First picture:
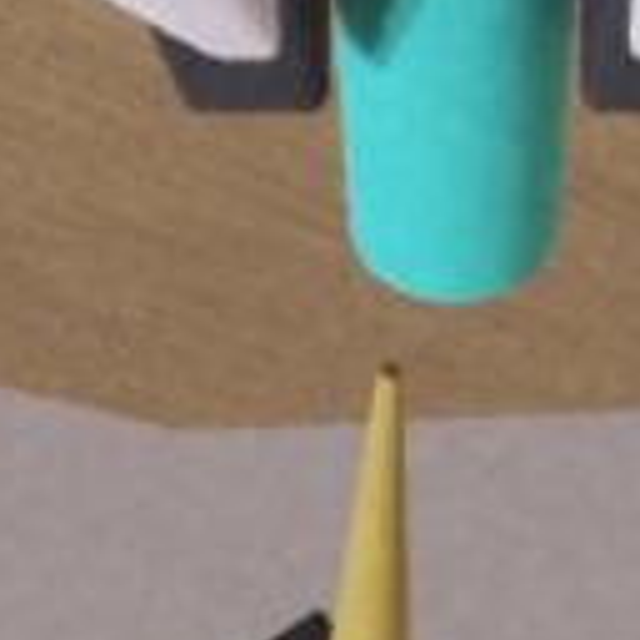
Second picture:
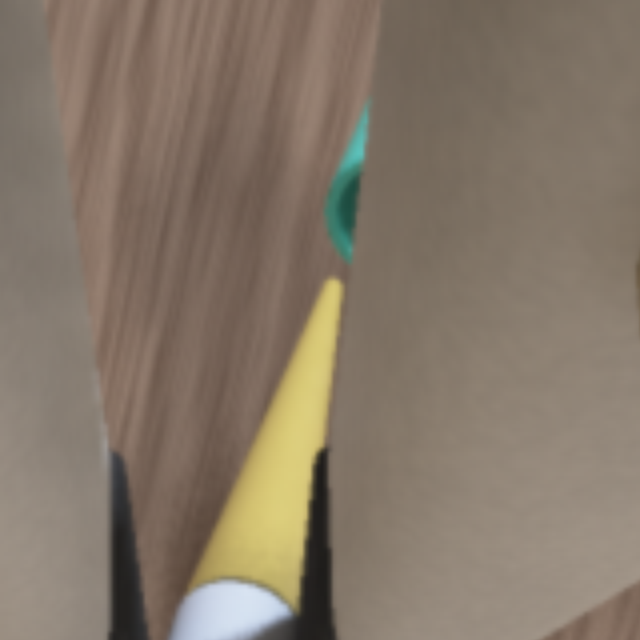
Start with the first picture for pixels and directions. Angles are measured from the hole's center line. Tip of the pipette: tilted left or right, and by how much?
Right by 4°
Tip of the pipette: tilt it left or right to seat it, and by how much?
Left by 4°
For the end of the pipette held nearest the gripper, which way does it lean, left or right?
left
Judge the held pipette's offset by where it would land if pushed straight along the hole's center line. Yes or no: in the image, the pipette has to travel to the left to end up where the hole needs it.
No
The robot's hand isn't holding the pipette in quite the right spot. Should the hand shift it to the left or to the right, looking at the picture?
It should shift it to the right.
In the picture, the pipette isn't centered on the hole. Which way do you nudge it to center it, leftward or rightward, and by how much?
Rightward, 5.6 mm
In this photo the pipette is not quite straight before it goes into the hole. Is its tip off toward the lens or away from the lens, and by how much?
Away from the lens, 8°
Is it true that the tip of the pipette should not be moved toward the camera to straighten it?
No
